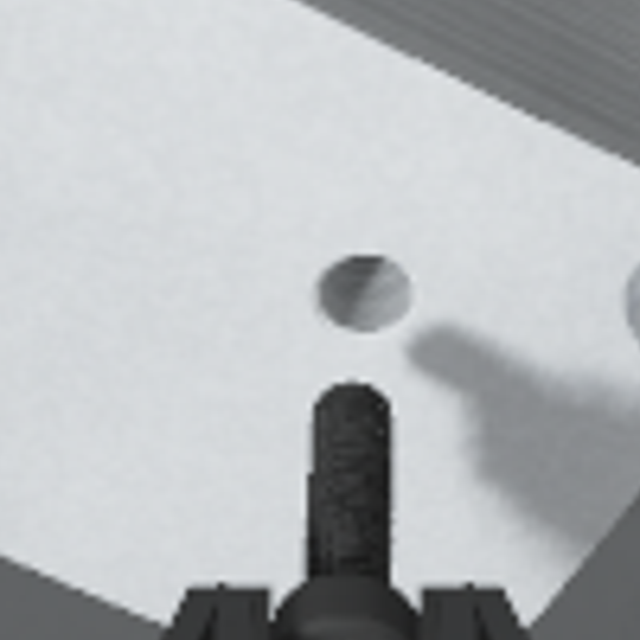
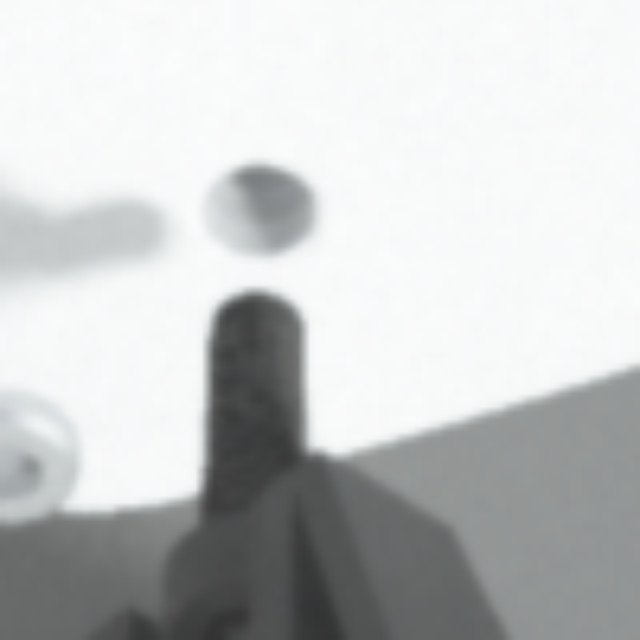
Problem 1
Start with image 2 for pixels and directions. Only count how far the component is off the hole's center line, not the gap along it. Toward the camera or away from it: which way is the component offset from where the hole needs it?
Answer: Toward
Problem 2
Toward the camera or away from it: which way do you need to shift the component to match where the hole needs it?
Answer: Away
